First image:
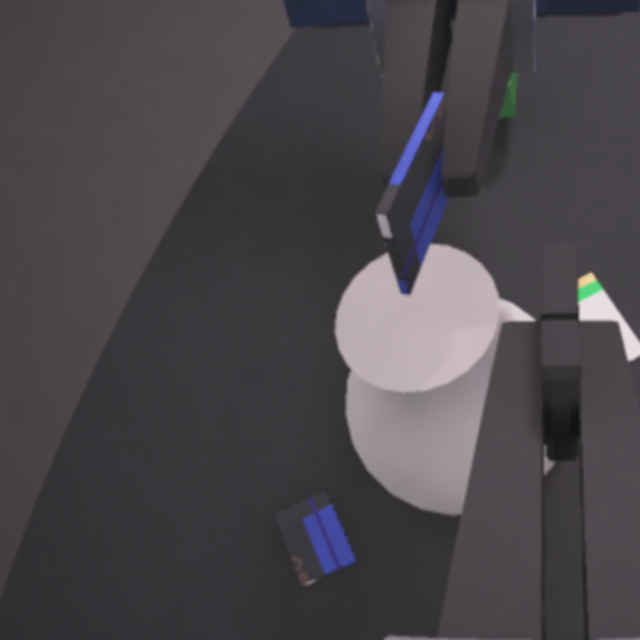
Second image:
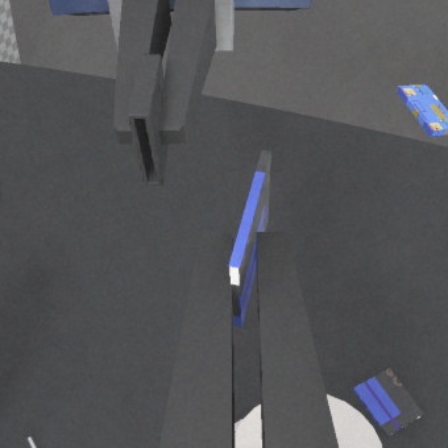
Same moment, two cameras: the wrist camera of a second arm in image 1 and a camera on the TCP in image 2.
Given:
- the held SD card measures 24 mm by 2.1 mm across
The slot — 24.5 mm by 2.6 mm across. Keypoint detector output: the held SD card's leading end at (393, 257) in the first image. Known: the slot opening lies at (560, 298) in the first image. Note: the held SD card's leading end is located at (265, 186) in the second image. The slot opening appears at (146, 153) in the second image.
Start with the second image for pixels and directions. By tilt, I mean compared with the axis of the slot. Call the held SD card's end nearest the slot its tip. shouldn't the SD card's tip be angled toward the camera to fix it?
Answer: yes
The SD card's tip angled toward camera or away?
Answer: away
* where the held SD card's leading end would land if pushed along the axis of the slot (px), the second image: (264, 154)
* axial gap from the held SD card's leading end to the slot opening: 10.1 mm
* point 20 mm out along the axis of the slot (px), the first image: (559, 214)
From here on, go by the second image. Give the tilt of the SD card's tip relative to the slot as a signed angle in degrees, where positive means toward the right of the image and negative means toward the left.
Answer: +12°
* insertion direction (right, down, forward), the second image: [-0.02, -0.80, 0.60]
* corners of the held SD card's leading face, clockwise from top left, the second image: (261, 149), (271, 150), (268, 218), (260, 217)
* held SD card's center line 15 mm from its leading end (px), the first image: (419, 196)
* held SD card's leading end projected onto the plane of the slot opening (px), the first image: (385, 301)
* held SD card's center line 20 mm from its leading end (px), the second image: (247, 253)
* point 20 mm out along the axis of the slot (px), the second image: (136, 218)
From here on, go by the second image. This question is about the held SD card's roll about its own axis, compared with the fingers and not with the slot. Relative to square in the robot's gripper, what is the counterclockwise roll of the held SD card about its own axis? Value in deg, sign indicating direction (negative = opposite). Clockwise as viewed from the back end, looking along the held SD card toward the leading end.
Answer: 0
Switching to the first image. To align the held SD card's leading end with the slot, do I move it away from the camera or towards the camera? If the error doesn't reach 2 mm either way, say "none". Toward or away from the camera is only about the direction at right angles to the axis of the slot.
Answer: towards
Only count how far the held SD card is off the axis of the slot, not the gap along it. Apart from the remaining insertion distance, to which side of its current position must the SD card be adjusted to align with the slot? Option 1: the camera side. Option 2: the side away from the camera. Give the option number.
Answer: 1
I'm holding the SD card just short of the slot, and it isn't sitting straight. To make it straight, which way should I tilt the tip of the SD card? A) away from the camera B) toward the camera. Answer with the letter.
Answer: B
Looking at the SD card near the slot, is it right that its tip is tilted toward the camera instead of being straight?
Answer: No
